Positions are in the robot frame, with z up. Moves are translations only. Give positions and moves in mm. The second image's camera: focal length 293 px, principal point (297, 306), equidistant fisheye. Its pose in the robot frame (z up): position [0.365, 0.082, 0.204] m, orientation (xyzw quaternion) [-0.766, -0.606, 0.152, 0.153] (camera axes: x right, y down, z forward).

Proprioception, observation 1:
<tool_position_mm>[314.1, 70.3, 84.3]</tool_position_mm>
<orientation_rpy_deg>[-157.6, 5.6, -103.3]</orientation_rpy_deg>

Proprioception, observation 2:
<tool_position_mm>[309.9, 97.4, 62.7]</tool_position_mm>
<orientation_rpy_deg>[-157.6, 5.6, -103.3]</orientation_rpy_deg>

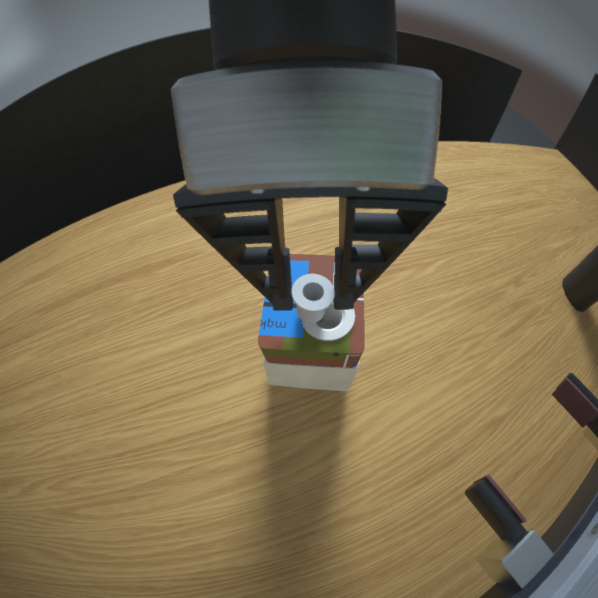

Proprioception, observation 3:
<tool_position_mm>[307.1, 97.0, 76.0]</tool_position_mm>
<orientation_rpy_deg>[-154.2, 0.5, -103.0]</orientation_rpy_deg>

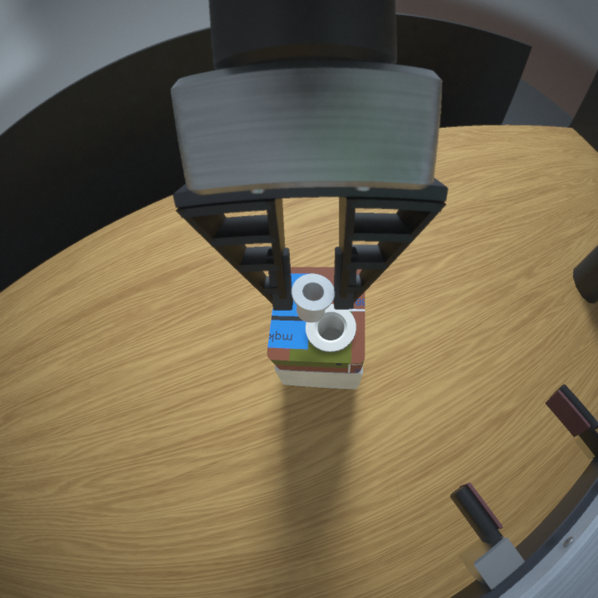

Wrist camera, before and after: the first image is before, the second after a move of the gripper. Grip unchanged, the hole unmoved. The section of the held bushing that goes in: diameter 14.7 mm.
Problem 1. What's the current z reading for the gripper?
76.0
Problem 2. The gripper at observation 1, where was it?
[314.1, 70.3, 84.3]
